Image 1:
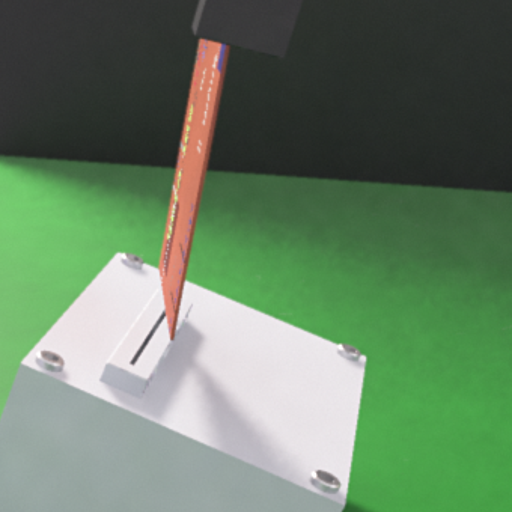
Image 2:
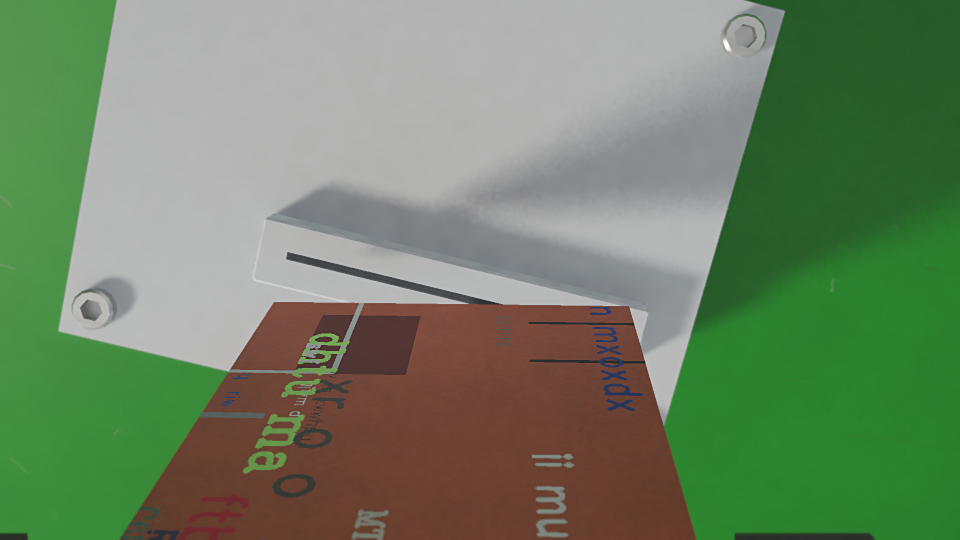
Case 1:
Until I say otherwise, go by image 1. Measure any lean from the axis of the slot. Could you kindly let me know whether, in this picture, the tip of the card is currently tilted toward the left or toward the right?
The tip is tilted toward the right.

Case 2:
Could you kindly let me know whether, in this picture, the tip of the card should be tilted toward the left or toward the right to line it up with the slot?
The tip should be tilted toward the left.

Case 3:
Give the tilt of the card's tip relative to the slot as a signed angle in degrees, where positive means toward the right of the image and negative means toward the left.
+12°

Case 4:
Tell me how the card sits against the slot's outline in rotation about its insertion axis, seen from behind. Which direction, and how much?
Counterclockwise, 14 degrees

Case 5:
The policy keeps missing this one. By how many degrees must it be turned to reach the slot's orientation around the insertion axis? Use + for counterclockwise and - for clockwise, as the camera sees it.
-14°

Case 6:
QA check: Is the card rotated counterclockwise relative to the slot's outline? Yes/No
Yes
